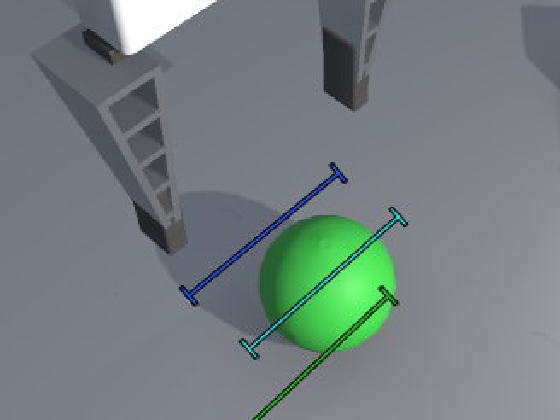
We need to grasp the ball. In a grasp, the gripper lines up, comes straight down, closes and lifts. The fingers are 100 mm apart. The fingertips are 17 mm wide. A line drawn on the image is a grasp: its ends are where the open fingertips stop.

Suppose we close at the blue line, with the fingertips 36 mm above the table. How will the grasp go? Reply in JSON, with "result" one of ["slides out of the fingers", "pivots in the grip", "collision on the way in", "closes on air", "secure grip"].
{"result": "slides out of the fingers"}
